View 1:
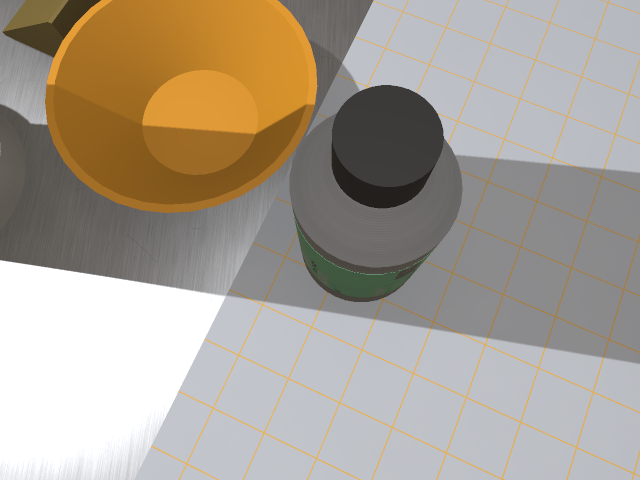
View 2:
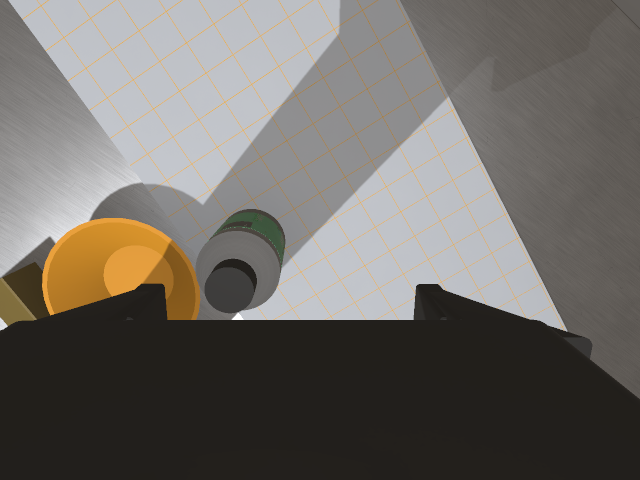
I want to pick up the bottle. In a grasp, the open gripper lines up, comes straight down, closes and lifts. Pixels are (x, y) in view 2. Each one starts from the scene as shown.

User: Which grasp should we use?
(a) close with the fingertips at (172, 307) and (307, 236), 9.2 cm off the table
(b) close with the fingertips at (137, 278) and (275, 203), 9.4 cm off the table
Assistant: (a)

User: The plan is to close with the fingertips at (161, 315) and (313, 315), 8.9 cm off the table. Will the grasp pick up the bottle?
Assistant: No.

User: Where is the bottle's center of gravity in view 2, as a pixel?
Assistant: (244, 257)

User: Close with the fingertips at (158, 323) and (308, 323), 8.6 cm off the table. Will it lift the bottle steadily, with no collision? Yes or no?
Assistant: No

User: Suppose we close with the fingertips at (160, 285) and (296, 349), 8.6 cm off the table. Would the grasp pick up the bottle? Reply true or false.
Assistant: false

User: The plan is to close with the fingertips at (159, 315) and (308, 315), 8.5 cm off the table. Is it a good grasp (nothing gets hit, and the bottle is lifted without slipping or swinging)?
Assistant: No.

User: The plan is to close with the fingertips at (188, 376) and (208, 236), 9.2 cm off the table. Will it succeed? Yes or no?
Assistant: No

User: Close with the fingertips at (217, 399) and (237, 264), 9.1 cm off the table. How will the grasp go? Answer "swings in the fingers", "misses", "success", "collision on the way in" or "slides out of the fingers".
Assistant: collision on the way in
